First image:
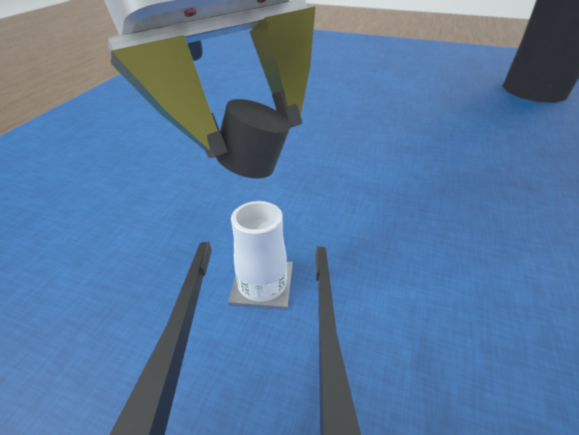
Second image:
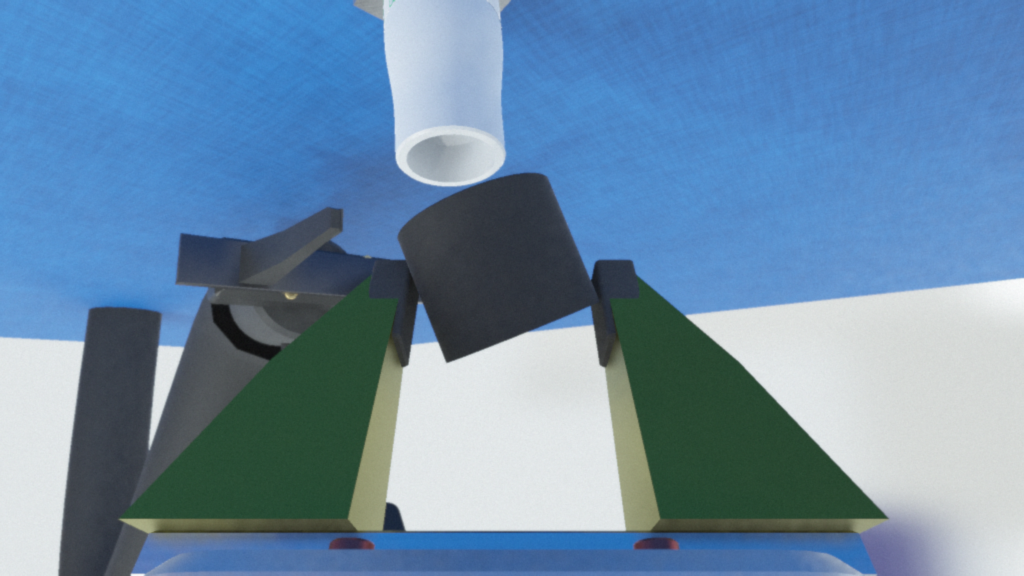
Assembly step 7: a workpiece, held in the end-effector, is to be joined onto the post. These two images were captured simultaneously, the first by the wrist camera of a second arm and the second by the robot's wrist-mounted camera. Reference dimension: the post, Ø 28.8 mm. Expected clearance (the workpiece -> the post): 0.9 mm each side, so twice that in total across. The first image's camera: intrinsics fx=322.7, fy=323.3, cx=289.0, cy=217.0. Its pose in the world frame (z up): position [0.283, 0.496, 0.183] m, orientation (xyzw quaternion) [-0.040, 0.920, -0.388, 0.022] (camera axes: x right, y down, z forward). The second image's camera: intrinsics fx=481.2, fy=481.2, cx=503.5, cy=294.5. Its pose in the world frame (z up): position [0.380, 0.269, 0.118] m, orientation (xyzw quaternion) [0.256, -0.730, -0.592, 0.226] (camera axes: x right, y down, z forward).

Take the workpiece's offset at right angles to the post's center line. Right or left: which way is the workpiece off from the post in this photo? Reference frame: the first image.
It's off to the left.
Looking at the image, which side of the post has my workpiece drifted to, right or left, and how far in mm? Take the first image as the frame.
Left, 3.8 mm
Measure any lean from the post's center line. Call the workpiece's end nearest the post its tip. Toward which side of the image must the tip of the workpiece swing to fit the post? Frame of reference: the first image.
Right
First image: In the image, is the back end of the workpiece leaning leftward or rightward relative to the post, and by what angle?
Rightward, 20°
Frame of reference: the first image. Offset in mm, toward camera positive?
-19.8 mm
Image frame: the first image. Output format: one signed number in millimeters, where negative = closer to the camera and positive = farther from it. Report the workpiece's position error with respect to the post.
19.8
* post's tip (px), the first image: (256, 215)
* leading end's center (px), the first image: (245, 160)
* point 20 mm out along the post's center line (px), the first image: (254, 185)
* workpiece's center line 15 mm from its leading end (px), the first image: (252, 136)
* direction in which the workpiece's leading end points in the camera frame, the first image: [-0.35, 0.74, 0.58]
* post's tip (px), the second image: (451, 160)
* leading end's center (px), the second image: (473, 210)
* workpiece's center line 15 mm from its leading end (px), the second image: (499, 276)
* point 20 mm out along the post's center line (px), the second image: (455, 230)
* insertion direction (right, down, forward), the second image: [-0.08, -0.96, 0.26]
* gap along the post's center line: 0.0243 m
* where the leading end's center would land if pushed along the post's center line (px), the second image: (466, 112)
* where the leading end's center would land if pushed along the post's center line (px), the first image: (248, 196)
